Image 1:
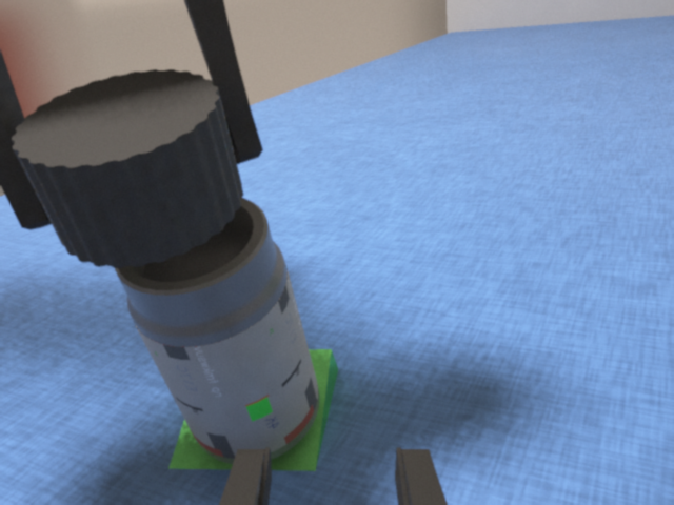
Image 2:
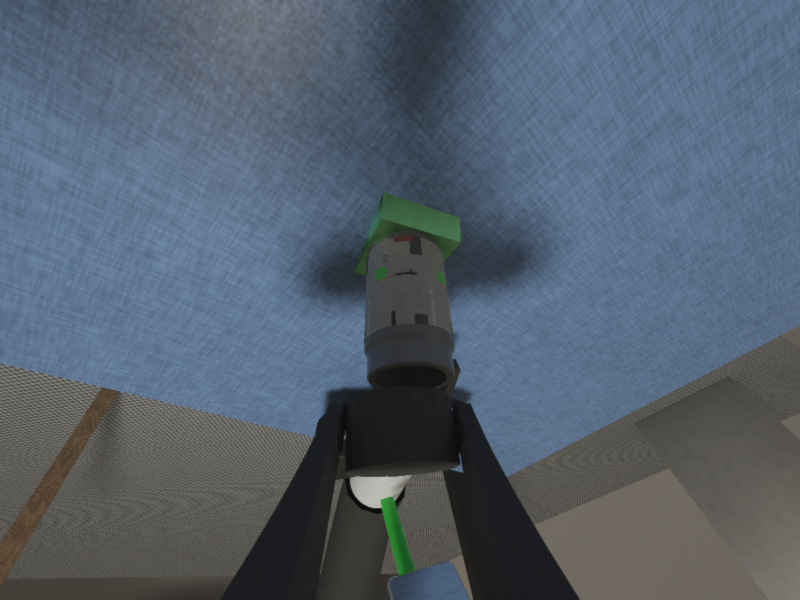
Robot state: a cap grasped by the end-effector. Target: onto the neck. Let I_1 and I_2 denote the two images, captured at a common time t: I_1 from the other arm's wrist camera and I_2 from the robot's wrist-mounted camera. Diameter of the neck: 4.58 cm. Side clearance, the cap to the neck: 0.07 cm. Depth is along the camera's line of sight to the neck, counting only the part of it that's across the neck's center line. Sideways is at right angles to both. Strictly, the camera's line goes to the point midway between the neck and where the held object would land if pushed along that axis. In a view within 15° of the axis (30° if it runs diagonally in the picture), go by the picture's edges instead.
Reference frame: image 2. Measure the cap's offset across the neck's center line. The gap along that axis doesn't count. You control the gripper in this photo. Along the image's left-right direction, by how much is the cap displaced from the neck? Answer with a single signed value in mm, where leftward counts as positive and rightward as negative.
+6.7 mm

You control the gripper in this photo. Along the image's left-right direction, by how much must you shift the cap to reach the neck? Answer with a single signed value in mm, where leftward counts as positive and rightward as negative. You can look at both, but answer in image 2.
-6.7 mm

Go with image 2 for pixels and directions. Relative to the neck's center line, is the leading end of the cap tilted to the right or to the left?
left

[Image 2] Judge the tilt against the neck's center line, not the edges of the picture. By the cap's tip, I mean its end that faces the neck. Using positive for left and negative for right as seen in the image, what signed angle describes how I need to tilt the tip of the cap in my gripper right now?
-2.0°

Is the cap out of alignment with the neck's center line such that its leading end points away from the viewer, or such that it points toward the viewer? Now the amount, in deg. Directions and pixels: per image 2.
away, 0.4 degrees

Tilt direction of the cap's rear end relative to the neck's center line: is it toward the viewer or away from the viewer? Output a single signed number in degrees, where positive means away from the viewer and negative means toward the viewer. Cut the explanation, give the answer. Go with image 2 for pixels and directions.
-0.4
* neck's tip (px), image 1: [190, 237]
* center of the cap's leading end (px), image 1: [153, 207]
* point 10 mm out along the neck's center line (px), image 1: [179, 210]
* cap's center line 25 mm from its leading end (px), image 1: [123, 128]
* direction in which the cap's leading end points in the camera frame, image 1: [0.11, 0.77, 0.63]
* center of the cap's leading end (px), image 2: [398, 403]
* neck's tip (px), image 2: [410, 379]
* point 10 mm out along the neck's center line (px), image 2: [412, 399]
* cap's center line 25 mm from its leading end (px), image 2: [402, 459]
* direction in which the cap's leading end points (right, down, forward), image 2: [-0.07, -0.83, 0.56]
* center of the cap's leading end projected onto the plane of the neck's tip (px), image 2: [398, 379]
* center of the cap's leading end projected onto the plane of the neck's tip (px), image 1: [167, 241]
